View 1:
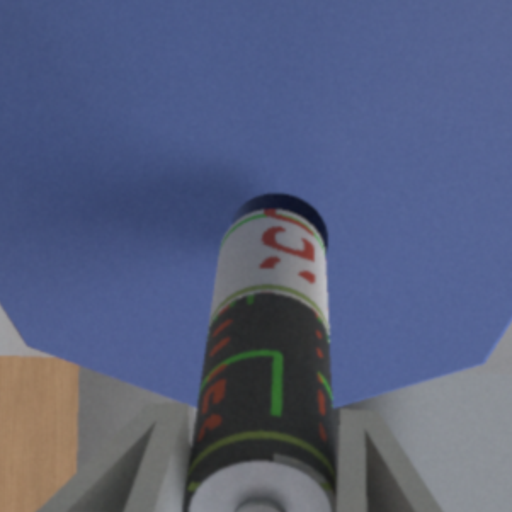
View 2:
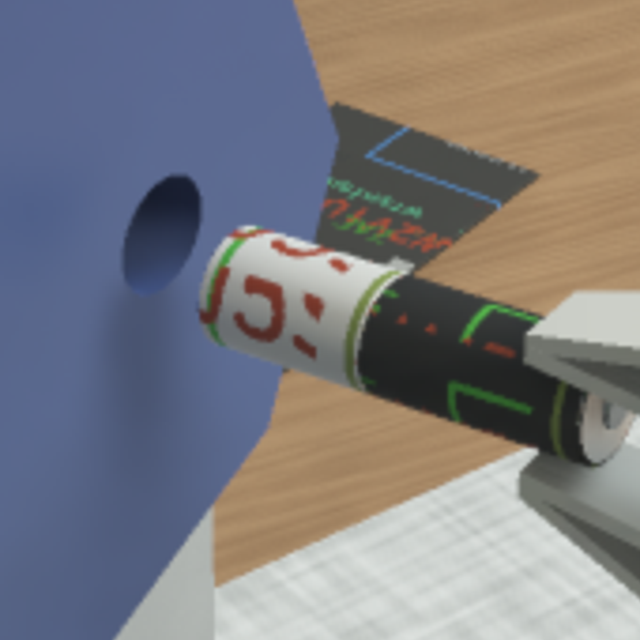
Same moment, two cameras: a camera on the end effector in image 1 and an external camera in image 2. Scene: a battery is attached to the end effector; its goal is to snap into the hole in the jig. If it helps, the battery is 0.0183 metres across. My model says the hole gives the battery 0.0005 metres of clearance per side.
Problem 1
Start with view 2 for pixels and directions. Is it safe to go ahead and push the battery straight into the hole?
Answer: Not yet. Tilt the battery's tail end 3 deg down in the image, pivoting on its tip. Shift the battery 3.2 mm up in the image and 4.4 mm away from the camera. Then push it straight in.
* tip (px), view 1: (272, 256)
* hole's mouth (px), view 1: (278, 239)
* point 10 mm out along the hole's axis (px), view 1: (274, 263)
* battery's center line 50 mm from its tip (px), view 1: (264, 436)
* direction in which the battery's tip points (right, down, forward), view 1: [-0.04, -0.53, 0.84]
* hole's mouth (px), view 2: (162, 234)
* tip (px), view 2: (234, 284)
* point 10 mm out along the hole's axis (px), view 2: (215, 254)
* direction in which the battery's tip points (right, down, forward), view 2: [-0.88, -0.23, 0.41]
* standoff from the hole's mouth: 17.6 mm
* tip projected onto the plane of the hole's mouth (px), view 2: (139, 248)
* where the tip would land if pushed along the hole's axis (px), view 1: (279, 213)
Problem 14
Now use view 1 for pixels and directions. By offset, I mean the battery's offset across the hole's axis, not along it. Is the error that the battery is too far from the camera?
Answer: No
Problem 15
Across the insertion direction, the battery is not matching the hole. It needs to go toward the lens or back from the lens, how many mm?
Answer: Back from the lens, 5.4 mm.
